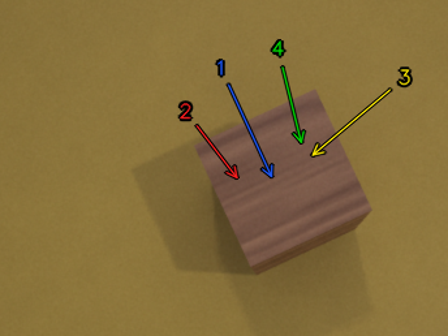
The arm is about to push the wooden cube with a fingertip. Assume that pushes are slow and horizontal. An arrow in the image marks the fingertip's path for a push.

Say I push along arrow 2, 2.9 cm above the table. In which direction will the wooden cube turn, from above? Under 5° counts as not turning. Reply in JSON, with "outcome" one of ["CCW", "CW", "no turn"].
{"outcome": "CCW"}
